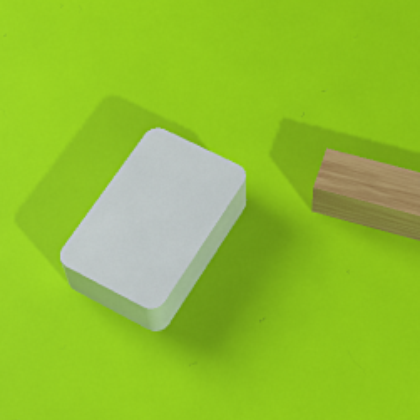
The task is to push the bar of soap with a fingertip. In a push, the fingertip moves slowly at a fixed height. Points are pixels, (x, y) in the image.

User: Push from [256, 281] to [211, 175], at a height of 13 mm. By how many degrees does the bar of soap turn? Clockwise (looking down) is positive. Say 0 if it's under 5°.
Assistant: -31
